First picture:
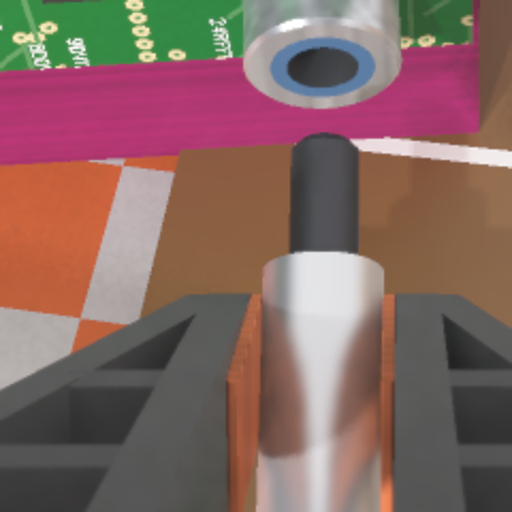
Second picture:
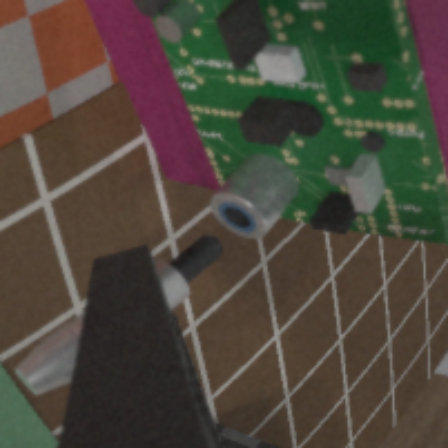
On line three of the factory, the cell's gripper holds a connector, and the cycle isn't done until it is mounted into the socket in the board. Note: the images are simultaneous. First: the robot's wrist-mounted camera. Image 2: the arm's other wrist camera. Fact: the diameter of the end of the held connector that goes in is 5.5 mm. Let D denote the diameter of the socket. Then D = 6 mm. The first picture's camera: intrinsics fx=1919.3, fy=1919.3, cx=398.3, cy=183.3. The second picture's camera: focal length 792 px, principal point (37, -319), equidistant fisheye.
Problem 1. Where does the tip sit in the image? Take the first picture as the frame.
(325, 142)

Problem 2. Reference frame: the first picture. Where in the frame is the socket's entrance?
(322, 67)

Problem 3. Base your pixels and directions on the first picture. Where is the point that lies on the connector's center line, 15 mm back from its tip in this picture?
(322, 320)

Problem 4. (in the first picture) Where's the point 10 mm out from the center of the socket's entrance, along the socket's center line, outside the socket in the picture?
(326, 171)

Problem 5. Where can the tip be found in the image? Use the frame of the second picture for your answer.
(215, 242)

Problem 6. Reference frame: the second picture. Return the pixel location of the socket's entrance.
(237, 217)

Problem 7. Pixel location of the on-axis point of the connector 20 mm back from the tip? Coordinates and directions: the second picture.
(133, 307)

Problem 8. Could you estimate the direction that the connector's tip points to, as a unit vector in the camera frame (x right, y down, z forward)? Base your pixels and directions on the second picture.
[0.79, -0.27, 0.55]

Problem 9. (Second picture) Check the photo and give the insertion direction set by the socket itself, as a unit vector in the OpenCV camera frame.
[0.69, -0.28, 0.67]

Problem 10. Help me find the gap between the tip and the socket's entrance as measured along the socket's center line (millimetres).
7.2

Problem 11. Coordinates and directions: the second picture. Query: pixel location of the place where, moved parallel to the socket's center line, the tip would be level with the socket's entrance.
(237, 217)

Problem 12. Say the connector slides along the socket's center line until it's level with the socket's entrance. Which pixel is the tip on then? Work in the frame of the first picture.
(322, 68)

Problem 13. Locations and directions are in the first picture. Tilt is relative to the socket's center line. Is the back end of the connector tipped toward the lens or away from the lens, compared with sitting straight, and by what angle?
Away from the lens, 9°

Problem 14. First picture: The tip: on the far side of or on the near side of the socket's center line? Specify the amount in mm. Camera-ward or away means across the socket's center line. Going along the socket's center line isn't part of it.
0.1 mm to the far side

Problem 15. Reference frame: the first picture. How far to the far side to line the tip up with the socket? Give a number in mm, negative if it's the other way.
-0.1

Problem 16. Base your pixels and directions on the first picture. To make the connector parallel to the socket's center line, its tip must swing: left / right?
left

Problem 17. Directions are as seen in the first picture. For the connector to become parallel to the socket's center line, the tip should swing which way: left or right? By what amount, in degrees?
3 deg left
